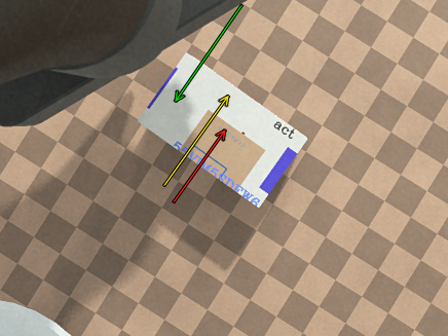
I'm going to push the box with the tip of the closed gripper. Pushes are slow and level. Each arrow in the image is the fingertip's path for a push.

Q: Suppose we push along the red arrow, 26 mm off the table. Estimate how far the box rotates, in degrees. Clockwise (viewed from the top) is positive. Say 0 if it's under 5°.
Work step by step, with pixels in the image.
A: The push goes from [173, 201] to [224, 130].
In the image, it goes mostly up.
The center of mass is at [225, 129].
The push's line passes through the center of mass.
Pushing up, through the center of mass, slides it with almost no turn.
Answer: 0
